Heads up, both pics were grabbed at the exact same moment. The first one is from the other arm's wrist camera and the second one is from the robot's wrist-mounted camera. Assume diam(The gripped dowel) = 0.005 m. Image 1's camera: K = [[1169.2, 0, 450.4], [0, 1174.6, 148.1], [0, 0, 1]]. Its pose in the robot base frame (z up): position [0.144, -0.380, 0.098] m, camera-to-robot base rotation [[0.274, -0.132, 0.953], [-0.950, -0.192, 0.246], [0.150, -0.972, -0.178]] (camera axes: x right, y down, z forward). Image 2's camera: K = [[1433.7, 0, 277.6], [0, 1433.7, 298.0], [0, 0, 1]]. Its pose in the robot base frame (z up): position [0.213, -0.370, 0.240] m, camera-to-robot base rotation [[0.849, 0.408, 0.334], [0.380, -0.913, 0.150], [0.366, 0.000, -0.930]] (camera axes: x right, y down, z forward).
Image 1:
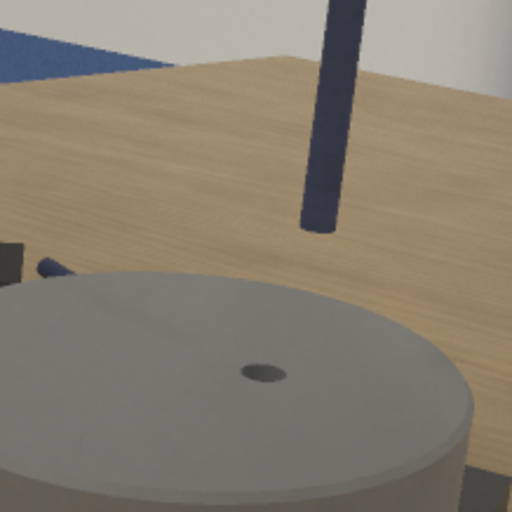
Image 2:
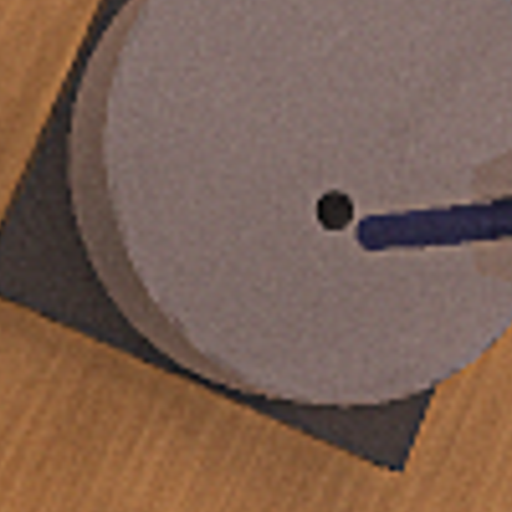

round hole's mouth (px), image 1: (263, 372)
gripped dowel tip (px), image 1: (317, 228)
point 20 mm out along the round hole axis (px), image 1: (281, 236)
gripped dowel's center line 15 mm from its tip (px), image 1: (331, 119)
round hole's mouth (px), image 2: (335, 210)
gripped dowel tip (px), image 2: (371, 233)
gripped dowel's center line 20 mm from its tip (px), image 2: (441, 226)
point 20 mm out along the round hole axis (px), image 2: (390, 203)
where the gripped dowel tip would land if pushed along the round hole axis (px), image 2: (308, 239)
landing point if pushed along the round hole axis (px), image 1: (295, 388)
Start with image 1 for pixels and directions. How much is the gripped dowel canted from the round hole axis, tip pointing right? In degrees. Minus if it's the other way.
0
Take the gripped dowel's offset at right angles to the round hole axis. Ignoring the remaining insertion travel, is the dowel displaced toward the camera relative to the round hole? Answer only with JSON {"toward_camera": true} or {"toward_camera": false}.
{"toward_camera": true}
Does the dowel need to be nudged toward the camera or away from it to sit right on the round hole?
Away from it
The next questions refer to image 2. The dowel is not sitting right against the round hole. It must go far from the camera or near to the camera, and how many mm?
Far from the camera, by 5.0 mm.
